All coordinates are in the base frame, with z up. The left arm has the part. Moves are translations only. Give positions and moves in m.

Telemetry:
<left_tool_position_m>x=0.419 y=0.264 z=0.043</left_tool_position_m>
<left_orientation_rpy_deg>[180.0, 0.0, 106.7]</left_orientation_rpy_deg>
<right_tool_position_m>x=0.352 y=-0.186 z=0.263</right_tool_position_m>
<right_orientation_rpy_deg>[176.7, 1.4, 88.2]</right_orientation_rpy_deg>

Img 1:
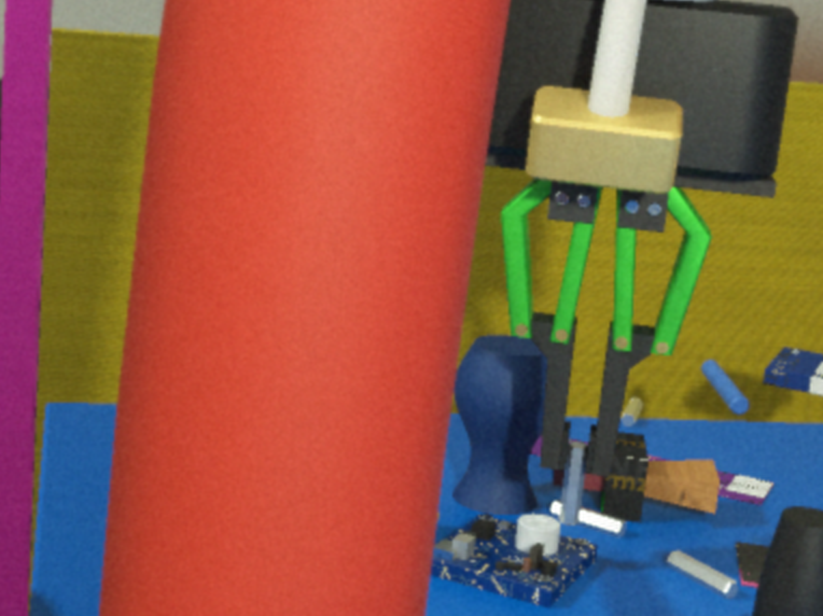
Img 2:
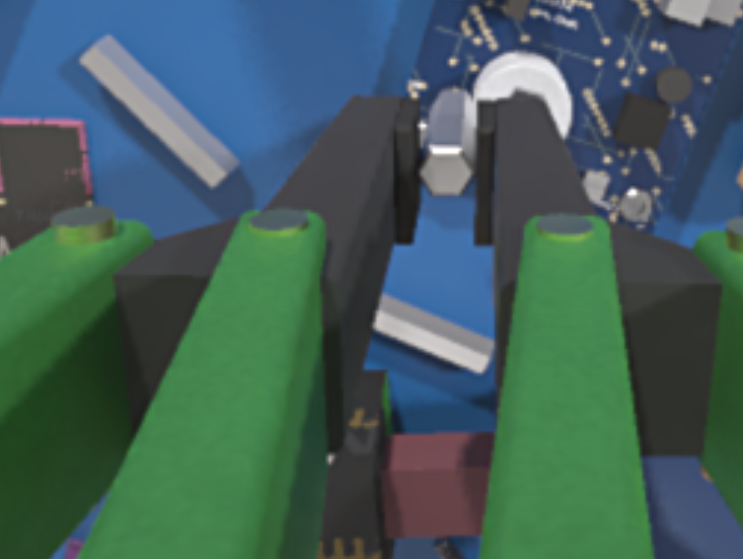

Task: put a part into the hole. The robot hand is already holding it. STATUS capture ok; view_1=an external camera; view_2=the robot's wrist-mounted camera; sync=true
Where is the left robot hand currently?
x=0.419 y=0.264 z=0.043

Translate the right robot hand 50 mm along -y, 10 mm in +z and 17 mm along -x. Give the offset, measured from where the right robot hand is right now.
x=-0.017 y=-0.050 z=0.010
